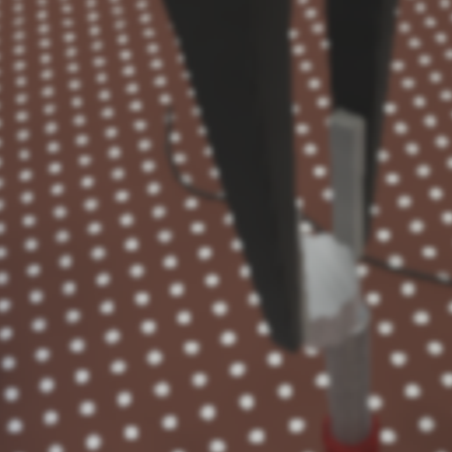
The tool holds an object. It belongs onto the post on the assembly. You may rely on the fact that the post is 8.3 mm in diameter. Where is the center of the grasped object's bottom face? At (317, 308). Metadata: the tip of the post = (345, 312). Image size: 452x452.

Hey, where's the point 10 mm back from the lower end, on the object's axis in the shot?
(312, 284)
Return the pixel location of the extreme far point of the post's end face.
(344, 295)
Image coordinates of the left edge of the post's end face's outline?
(324, 313)
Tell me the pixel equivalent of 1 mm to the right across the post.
5.9
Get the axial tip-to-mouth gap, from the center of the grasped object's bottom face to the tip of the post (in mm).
1.7 mm
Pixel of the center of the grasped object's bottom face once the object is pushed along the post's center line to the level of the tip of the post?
(318, 314)
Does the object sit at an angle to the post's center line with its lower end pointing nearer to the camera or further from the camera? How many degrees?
further, 12°
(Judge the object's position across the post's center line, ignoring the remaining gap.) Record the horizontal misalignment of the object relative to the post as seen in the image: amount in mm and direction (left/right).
4.7 mm left
